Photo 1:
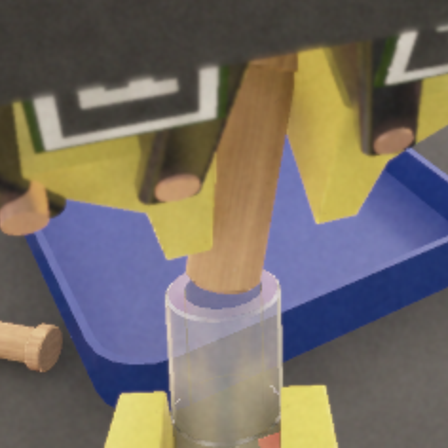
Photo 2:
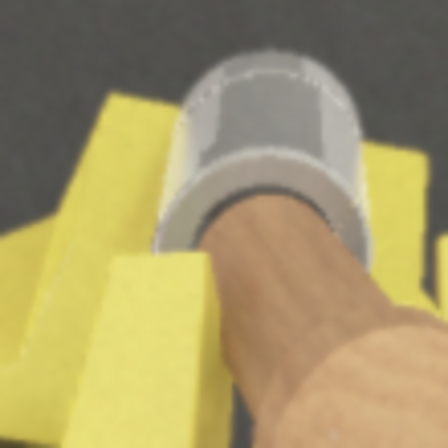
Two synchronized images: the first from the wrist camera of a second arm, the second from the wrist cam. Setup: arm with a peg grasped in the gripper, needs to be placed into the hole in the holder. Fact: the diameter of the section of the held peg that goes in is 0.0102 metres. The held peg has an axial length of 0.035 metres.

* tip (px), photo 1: (222, 281)
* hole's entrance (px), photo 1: (223, 288)
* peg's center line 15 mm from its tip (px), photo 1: (240, 174)
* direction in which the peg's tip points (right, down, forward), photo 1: [-0.17, 0.98, 0.09]
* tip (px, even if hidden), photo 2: (261, 267)
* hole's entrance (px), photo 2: (262, 260)
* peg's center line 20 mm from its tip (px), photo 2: (328, 364)
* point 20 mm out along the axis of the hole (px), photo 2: (258, 392)
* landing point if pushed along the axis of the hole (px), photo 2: (261, 261)
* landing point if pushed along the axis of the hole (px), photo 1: (222, 288)
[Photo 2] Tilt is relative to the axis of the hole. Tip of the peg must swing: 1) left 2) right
2
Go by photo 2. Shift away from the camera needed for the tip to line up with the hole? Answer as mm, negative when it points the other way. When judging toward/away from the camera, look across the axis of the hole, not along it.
-0.1
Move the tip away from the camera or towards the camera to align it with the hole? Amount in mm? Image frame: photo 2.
0.1 mm towards
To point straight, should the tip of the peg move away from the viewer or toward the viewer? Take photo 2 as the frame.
toward
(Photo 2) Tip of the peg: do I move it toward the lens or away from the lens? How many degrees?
Toward the lens, 5°
